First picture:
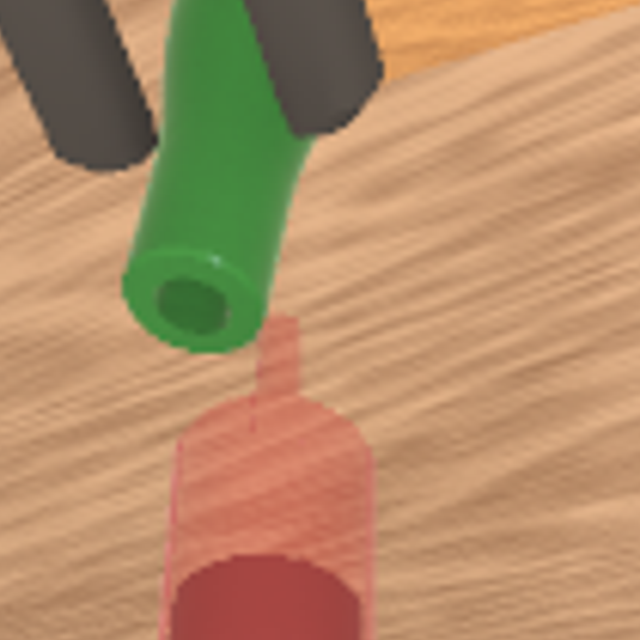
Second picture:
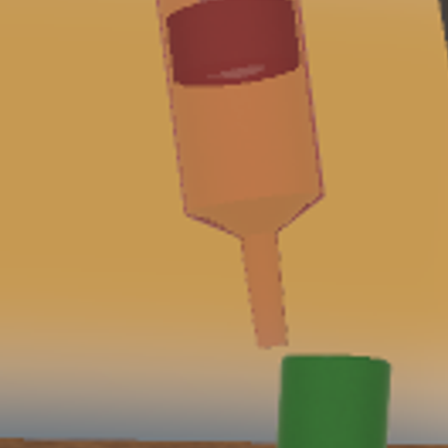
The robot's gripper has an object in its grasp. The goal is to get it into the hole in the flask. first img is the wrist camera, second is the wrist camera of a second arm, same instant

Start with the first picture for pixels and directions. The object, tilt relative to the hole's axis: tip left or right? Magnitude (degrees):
6 degrees left

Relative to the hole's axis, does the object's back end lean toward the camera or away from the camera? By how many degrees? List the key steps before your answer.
Tip at [281, 330]
20 mm back along its center line: [272, 530]
If it were straight, that would be at [232, 551]
The difference has a component of 25.4 px toward the camera
At about 8.06 px/mm, that's 25.4 / 8.06 = 3.2 mm
Its back end leans asin(3.2 / 20) = 9° that way, so its tip points away from the camera
=> 9 degrees toward
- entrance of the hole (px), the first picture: [192, 306]
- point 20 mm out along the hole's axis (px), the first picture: [138, 524]
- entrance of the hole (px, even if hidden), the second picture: [336, 358]
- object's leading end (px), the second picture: [272, 346]
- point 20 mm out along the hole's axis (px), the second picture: [347, 160]
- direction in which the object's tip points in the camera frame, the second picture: [0.13, 0.99, 0.06]
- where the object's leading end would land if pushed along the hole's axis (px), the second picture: [272, 357]
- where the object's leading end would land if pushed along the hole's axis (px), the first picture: [283, 319]
